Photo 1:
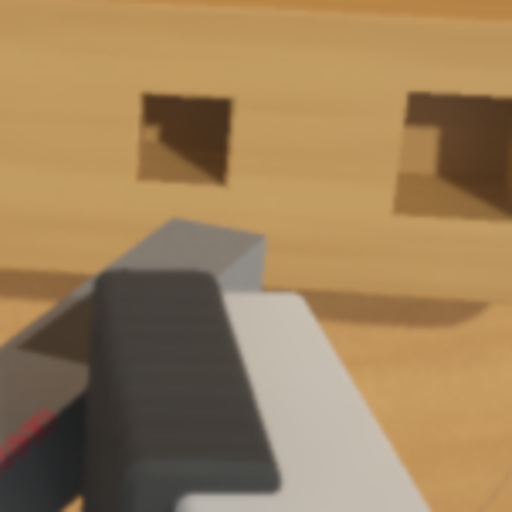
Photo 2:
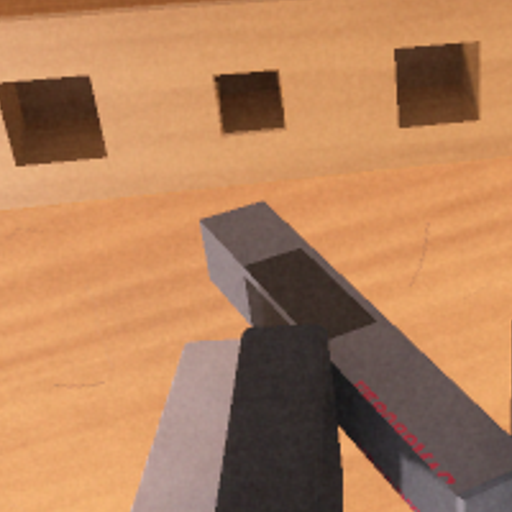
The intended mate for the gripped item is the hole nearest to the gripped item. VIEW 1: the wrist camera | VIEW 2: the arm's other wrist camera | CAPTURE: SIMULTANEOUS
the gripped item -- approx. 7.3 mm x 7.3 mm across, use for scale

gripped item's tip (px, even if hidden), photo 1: x=217, y=271
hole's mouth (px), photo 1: x=183, y=141
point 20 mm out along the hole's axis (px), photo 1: x=174, y=214
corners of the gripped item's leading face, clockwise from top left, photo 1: x=180, y=221, x=262, y=238, x=255, y=320, x=174, y=302
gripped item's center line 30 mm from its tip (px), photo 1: x=31, y=427
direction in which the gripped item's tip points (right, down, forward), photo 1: [0.49, -0.39, 0.78]
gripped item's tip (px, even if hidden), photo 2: x=234, y=238
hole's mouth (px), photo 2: x=251, y=102
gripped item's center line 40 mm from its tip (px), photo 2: x=425, y=437
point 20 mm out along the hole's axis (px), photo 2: x=261, y=174
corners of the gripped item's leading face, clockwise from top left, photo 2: x=202, y=220, x=258, y=203, x=265, y=254, x=211, y=272
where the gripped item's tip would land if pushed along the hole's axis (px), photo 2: x=222, y=108
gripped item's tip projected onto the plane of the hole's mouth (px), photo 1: x=225, y=138
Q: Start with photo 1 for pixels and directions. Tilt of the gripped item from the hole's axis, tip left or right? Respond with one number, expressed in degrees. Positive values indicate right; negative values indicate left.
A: 21
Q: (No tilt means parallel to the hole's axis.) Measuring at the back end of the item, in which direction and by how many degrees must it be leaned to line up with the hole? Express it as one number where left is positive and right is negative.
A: -21°
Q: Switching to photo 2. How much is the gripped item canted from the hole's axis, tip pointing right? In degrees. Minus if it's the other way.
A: -21
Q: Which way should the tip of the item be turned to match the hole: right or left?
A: Right
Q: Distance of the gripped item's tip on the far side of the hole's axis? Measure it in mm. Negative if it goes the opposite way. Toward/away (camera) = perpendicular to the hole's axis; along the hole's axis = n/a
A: 0.5
